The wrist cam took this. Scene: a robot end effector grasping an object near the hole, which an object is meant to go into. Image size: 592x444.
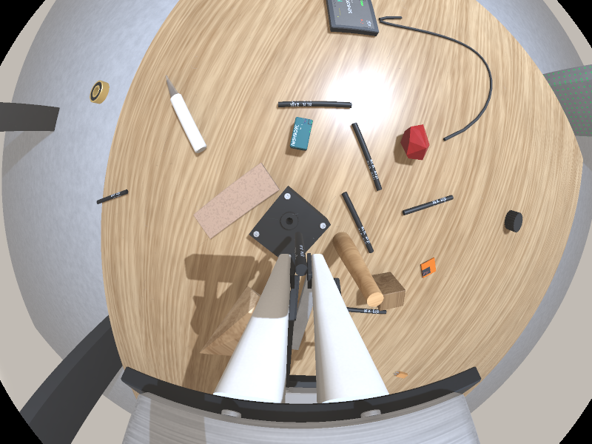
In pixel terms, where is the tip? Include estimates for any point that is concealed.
(298, 235)
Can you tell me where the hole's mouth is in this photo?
(289, 221)
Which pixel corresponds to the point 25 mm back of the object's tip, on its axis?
(299, 243)
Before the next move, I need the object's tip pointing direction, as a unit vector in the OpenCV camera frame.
[-0.03, -0.16, 0.99]
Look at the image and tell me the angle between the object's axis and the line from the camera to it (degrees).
13
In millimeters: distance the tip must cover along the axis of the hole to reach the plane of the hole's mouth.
Can't tell exactly from nearly end-on: roughly 8 to 29 mm. A look from the side would settle it.
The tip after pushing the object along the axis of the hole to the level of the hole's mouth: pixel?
(298, 227)
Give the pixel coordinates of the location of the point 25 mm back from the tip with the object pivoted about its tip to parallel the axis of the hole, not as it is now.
(298, 246)
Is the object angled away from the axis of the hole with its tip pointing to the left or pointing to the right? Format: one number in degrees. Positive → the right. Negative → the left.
-1
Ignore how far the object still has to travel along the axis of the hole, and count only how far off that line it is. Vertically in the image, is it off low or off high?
Low
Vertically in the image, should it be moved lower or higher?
Higher
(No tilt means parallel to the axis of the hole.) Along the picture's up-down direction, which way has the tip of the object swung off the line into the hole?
Downward
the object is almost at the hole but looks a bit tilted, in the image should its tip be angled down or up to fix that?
its tip should be angled up.
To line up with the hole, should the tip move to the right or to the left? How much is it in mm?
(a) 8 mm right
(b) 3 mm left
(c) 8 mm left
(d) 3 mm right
c
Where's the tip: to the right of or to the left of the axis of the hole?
Right
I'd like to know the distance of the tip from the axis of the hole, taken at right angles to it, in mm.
10
